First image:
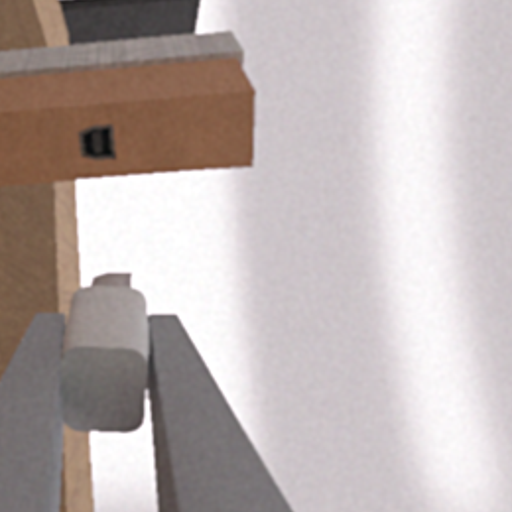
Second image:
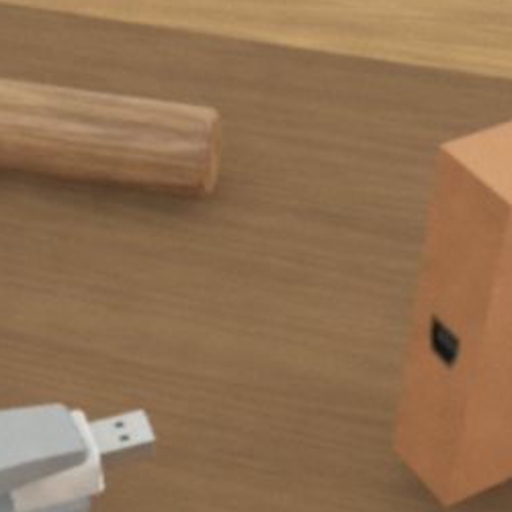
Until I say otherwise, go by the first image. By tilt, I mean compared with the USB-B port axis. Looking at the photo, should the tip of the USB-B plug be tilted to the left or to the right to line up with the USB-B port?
To the left.

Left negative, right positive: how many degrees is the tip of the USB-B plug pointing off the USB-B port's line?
2°

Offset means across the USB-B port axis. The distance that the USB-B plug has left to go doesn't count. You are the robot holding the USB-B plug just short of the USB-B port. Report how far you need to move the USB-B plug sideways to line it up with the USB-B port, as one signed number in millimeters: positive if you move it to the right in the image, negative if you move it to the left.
-4.1 mm

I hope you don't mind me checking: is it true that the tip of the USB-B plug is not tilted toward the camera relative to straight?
Yes

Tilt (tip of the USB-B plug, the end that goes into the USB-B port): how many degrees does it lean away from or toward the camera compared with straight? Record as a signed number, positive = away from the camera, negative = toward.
10°

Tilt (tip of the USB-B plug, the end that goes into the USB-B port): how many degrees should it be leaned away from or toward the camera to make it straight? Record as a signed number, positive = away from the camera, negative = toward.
-10°

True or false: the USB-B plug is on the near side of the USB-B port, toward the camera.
True

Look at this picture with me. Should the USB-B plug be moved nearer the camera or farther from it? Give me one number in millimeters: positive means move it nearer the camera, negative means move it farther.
-2.7 mm
